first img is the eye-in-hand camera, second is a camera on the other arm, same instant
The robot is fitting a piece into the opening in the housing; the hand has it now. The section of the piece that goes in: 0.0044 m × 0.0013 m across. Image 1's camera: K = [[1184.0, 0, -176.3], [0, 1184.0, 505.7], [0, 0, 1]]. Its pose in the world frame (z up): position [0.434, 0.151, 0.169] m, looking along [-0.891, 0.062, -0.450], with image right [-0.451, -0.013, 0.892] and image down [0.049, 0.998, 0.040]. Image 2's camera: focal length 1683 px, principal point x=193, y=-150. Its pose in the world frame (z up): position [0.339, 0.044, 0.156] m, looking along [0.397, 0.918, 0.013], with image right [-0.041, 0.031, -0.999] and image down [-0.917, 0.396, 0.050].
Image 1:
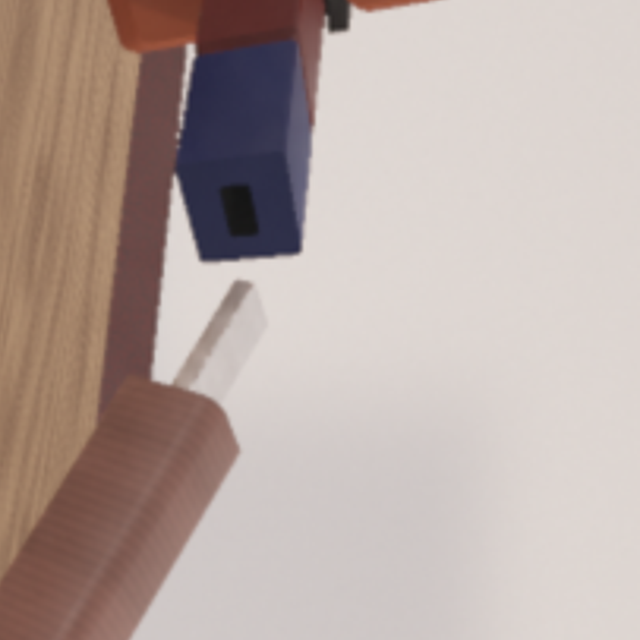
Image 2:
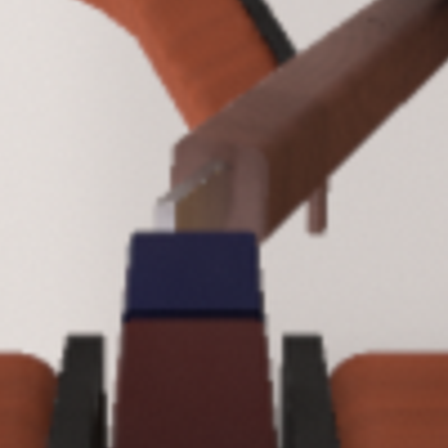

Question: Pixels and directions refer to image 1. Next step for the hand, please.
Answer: Tilt the piece's back end 21 deg to the right and 7 deg toward the viewer, pivoting on its tip. Turn it 3 deg clockwise, as seen from its back end. Move the piece 1 mm to the left and 1 mm away from the viewer. Then push it straight in.
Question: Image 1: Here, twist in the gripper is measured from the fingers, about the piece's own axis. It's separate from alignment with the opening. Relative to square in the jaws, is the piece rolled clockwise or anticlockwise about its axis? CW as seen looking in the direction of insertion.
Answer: anticlockwise
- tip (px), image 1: x=252, y=301
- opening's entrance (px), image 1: x=239, y=211
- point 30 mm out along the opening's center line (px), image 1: x=185, y=628
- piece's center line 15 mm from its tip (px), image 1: x=131, y=501
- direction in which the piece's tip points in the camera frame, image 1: [0.54, -0.82, 0.19]
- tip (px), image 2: x=164, y=238
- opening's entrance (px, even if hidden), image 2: x=193, y=319
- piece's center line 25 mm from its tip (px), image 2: x=300, y=124
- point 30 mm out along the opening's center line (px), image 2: x=193, y=136
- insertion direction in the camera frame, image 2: [0.00, 0.15, -0.99]
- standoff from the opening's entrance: 8 mm
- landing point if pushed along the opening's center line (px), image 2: x=161, y=300
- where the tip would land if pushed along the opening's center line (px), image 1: x=264, y=196
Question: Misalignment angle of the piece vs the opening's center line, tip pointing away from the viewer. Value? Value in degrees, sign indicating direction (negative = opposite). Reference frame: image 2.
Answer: -1
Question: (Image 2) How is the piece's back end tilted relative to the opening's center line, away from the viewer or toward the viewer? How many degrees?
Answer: 1 deg away
